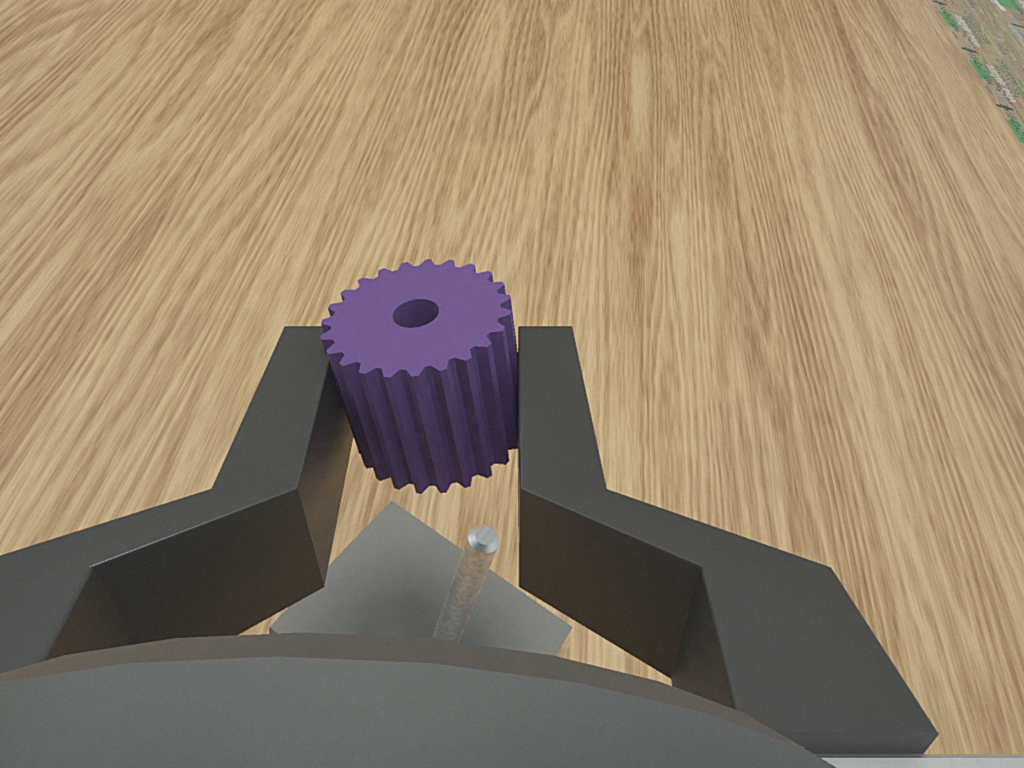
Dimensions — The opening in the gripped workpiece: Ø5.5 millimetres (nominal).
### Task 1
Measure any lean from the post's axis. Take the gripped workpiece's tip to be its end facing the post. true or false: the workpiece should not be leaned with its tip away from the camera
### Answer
false
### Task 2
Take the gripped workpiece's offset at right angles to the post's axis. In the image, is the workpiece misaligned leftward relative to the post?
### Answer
Yes
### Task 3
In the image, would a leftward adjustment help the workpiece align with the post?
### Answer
No
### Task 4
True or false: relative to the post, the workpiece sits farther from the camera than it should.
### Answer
False
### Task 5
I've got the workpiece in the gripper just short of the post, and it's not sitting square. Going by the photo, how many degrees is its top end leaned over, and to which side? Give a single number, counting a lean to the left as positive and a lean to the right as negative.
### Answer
19.5°
